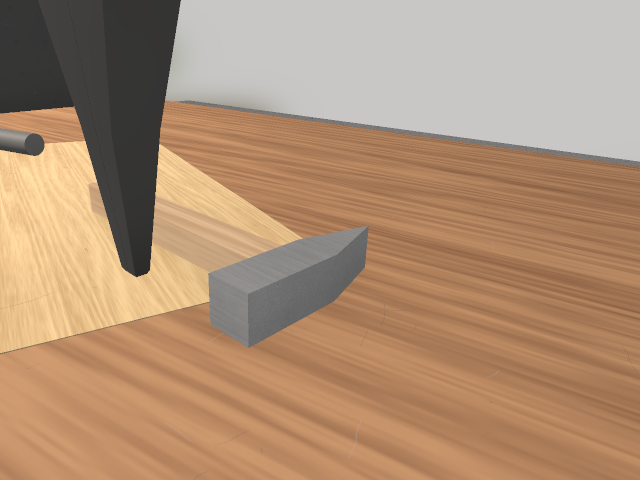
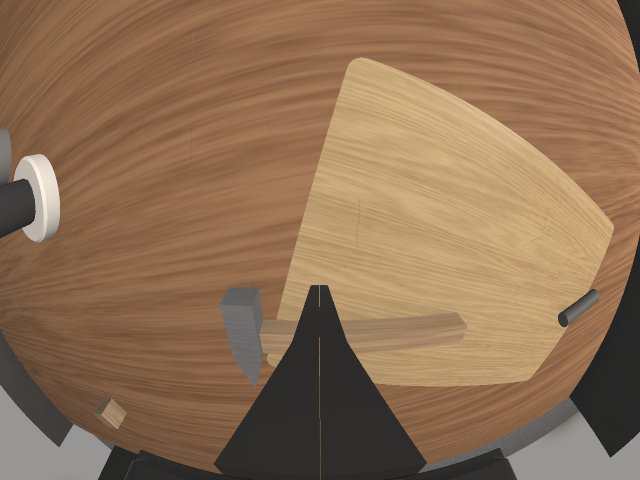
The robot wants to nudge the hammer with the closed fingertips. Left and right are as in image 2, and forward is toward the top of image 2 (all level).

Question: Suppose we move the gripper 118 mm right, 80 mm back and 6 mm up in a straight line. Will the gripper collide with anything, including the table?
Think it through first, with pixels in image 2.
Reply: Path of the gripper's tip: [319, 288] to [453, 362]
Height above the table: 10 mm to 16 mm
After 55 mm, a finger hits the hammer at [383, 333].
Answer: Yes
